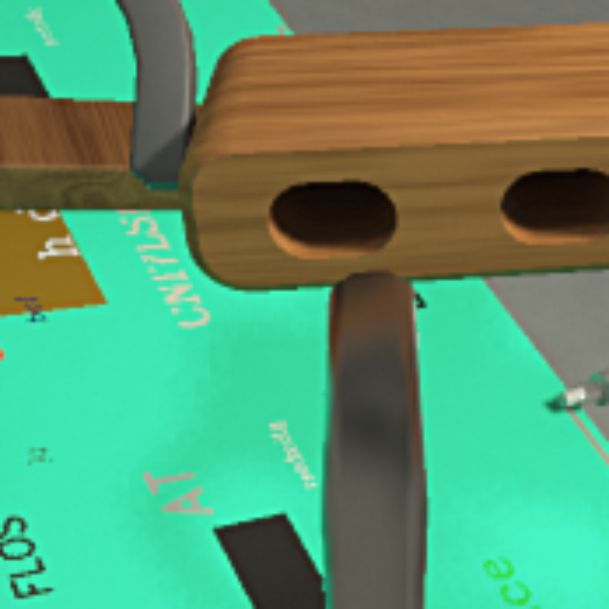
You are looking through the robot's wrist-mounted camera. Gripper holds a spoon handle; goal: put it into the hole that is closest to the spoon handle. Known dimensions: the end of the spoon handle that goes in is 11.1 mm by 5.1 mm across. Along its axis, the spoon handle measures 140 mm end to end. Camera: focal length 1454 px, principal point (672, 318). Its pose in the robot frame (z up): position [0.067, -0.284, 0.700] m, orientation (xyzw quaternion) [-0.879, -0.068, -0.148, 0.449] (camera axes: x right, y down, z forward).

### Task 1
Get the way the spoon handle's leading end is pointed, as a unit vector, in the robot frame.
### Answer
[-0.13, 0.98, -0.13]

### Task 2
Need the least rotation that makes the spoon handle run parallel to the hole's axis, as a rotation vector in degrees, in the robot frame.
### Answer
[-1, 0, -2]

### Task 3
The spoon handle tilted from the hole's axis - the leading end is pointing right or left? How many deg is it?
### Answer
Left, 1.4 deg

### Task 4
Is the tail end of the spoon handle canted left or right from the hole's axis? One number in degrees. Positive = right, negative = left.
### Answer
1.4

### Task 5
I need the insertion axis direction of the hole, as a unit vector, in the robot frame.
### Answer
[-0.10, 0.98, -0.15]

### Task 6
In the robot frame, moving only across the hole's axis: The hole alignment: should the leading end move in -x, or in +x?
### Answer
-x

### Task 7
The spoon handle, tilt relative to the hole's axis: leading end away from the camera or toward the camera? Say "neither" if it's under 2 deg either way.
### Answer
neither

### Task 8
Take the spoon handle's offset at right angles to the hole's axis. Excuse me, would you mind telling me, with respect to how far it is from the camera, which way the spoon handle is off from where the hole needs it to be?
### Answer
Too far from the camera

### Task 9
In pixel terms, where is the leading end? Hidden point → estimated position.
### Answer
(371, 281)

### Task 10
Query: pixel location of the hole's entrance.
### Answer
(333, 220)

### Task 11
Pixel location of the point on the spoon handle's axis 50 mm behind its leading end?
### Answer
(374, 516)

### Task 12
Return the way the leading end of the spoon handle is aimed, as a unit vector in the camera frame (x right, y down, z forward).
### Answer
[-0.18, -0.51, 0.84]

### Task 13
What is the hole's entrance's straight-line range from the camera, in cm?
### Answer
20.8 cm

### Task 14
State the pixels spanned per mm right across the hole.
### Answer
7.4

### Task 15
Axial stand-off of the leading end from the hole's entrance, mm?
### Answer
13.9 mm

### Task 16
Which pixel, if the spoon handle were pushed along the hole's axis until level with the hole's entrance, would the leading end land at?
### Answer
(373, 236)
